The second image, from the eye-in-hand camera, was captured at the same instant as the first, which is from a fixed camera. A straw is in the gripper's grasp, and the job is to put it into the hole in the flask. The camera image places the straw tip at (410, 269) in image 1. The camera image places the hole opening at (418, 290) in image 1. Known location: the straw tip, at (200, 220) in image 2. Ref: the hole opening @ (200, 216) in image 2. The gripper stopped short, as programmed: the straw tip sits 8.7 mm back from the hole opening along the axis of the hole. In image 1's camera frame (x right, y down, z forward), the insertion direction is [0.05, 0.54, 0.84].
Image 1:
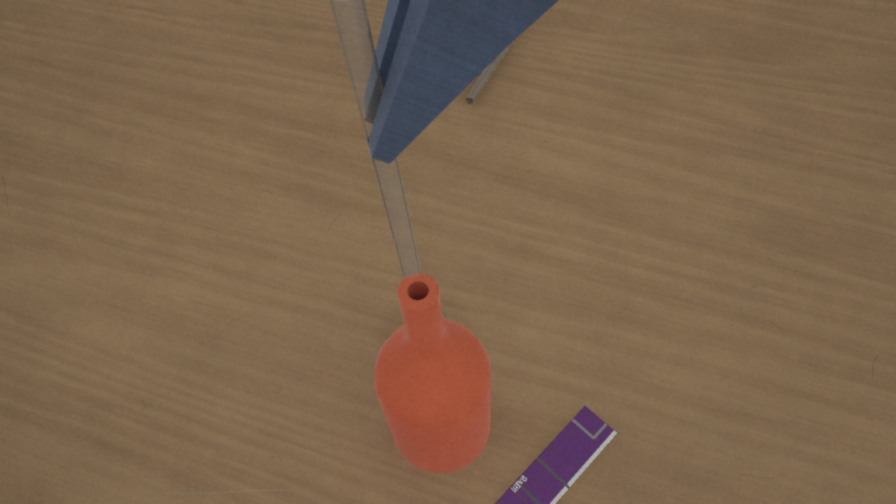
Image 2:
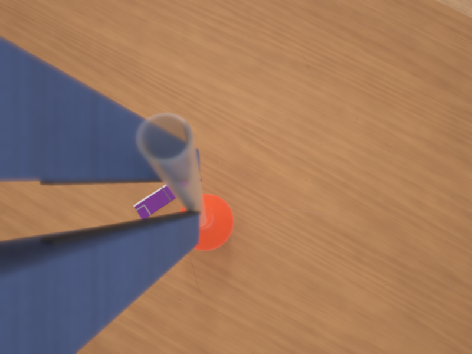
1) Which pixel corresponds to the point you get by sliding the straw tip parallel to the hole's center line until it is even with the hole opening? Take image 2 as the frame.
(201, 221)
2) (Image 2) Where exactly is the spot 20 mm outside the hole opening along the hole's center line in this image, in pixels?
(197, 213)
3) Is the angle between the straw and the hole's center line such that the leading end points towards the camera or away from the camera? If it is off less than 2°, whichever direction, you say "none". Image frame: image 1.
away
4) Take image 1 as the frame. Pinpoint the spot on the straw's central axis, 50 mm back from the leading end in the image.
(388, 173)
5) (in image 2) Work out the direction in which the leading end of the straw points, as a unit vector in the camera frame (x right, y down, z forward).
[-0.10, 0.27, 0.96]
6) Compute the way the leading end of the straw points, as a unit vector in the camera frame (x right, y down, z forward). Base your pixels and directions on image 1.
[0.07, 0.50, 0.86]
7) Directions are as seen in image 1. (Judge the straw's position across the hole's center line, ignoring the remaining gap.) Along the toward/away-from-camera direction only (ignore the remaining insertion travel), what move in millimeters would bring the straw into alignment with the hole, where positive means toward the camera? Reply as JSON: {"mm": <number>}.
{"mm": 3.0}
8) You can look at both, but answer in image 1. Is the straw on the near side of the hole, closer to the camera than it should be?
No
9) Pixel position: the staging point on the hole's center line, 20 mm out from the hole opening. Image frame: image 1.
(412, 257)
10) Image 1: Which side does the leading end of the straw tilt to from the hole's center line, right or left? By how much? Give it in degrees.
right, 1°
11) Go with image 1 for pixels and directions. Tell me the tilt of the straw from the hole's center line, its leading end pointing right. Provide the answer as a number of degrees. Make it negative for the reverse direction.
1
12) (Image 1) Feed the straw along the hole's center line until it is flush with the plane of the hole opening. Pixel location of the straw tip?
(413, 283)
